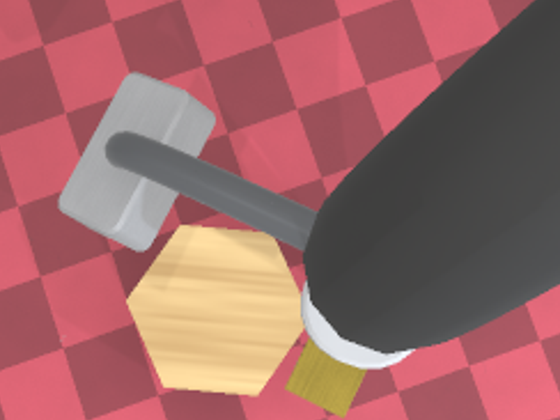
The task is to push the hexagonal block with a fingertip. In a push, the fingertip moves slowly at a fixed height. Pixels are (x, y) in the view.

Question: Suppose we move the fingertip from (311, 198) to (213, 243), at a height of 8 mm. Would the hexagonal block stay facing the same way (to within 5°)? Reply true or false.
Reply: false
